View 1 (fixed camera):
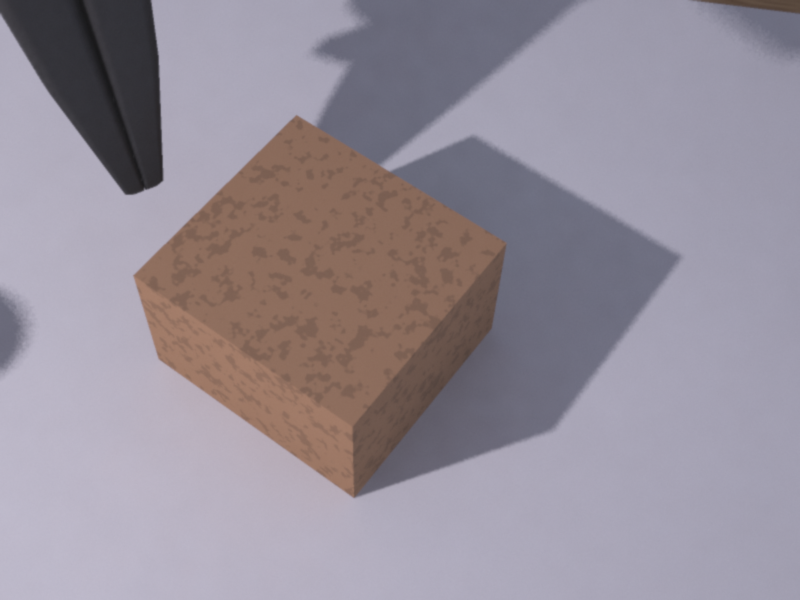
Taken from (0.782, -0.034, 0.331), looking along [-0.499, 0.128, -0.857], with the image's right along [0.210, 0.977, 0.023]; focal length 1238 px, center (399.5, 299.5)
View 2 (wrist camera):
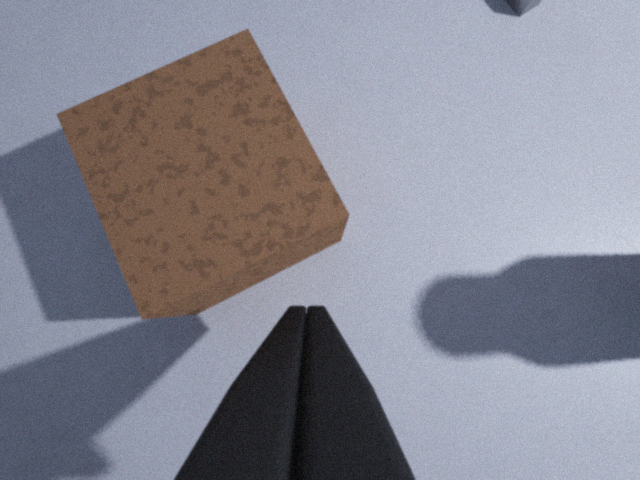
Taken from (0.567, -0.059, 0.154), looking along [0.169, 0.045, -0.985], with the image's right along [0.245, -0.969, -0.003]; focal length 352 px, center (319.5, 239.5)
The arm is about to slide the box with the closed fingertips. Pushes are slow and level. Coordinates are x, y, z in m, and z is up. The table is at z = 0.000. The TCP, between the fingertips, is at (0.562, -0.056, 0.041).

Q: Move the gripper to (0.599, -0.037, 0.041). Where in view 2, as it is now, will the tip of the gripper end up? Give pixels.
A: (281, 190)

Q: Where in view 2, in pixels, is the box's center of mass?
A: (219, 186)

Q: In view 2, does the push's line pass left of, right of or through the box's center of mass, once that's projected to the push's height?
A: Right of it

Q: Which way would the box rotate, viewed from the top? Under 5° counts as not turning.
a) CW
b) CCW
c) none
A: b

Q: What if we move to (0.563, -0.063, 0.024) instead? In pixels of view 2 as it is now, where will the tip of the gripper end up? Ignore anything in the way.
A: (328, 316)
